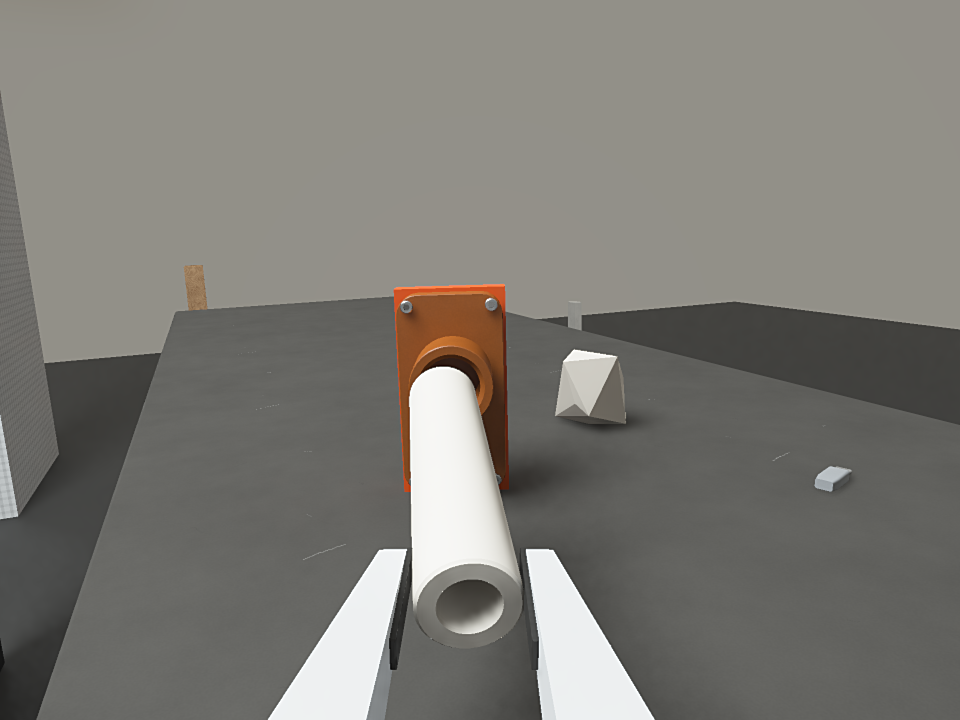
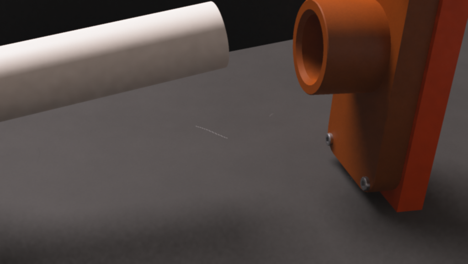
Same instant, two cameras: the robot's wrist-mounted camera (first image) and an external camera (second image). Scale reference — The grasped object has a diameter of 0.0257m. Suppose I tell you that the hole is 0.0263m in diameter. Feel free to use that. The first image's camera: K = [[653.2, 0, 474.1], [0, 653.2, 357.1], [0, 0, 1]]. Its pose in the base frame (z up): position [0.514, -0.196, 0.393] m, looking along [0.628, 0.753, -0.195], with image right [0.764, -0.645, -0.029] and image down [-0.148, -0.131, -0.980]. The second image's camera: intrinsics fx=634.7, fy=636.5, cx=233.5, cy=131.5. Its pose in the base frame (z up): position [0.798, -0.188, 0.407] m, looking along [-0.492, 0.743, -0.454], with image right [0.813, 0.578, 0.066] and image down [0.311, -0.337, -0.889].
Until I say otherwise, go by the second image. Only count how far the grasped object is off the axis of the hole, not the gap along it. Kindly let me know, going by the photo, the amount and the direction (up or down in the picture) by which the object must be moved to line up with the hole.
Down, 5.6 mm

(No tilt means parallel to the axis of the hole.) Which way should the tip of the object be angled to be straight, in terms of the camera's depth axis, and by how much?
Toward the camera, 2°

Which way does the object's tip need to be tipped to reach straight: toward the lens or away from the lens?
Toward the lens, by 2°.

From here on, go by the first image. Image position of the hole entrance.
(451, 387)

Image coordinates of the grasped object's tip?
(442, 397)

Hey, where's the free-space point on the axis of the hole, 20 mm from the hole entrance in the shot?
(449, 399)

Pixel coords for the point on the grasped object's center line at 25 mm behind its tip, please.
(446, 426)

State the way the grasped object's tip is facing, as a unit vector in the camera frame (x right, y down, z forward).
[-0.10, -0.36, 0.93]

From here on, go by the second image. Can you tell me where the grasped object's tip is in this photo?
(217, 35)

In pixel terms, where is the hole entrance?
(308, 47)

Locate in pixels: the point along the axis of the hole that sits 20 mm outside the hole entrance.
(261, 48)

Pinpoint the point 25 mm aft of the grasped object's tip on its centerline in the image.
(154, 49)

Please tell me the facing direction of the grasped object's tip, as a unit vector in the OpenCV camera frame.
[0.94, -0.25, 0.25]

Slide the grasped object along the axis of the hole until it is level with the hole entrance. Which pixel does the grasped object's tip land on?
(308, 33)

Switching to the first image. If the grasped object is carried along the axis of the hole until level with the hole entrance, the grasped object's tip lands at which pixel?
(446, 376)
